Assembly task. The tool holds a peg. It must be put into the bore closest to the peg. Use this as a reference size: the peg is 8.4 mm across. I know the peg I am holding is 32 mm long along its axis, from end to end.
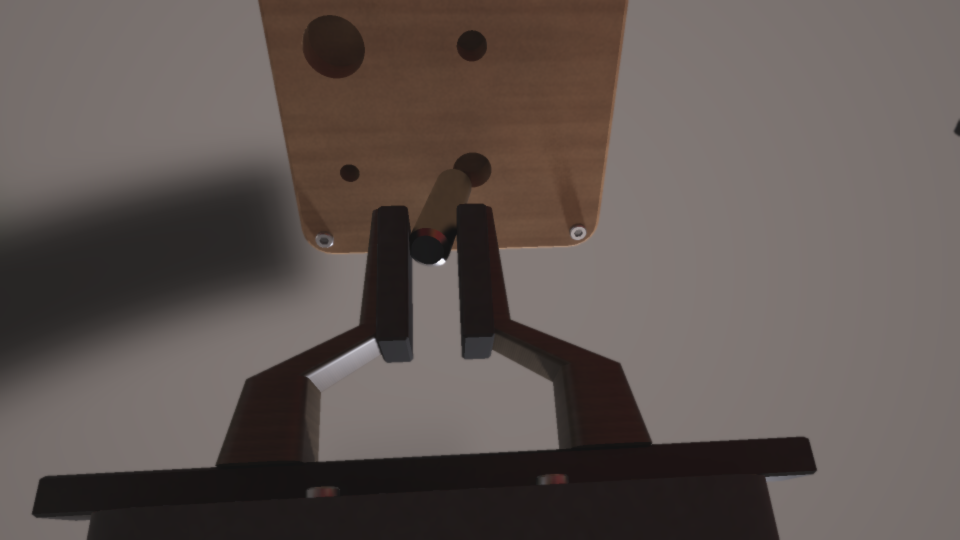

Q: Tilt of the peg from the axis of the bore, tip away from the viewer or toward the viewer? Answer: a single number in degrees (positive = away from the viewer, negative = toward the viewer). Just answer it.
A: 5
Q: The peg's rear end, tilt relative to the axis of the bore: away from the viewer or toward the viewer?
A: Toward
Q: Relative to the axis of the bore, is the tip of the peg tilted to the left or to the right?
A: Right
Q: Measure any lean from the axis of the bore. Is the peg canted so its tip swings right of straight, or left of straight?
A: Right
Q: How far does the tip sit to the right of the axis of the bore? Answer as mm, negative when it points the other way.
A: -4.5
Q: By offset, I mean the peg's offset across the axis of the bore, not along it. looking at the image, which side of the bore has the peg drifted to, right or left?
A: left
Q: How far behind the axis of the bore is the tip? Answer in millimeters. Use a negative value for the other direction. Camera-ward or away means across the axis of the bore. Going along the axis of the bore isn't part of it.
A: 0.9
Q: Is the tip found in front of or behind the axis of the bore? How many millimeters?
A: Behind, 0.9 mm
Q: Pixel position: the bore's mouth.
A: [472, 170]
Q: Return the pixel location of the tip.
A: [454, 184]
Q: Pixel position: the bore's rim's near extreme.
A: [470, 152]
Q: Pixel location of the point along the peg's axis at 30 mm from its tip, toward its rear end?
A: [429, 245]
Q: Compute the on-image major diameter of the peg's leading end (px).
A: 27 px
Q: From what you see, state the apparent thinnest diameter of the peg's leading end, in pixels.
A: 24 px
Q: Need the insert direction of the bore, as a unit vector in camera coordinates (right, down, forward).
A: [-0.07, -0.58, 0.81]
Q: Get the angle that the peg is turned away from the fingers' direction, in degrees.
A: 36 degrees
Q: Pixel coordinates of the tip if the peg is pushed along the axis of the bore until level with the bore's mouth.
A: [453, 175]
